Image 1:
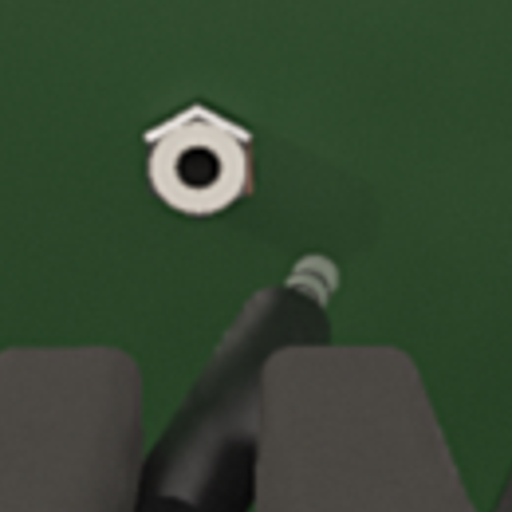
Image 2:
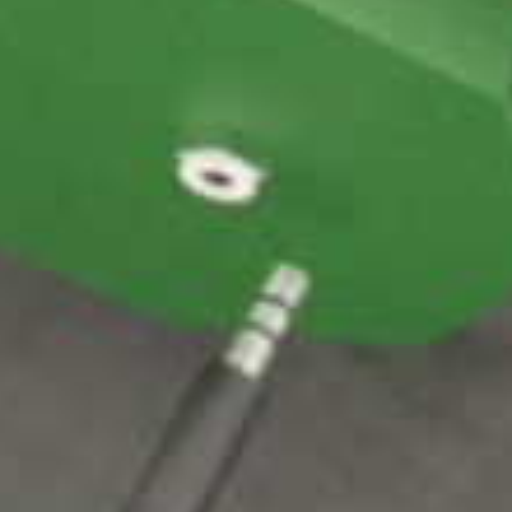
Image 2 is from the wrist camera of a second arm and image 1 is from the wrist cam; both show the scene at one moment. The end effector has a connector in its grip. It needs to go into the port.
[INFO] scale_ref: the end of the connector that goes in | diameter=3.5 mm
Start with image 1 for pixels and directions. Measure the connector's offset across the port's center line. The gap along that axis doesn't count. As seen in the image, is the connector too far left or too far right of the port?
Too far right

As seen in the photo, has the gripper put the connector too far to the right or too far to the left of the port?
It has put it too far to the right.

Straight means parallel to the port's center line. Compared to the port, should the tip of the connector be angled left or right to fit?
Left.

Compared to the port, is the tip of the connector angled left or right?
Right.

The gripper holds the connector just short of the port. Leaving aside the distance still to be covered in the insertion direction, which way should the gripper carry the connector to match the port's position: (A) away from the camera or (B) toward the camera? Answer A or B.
B

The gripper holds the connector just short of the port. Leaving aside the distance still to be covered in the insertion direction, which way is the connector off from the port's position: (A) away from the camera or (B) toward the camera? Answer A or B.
A

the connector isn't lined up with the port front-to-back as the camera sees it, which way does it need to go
forward, toward the camera

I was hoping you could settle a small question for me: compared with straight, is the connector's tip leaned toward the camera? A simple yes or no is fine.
No
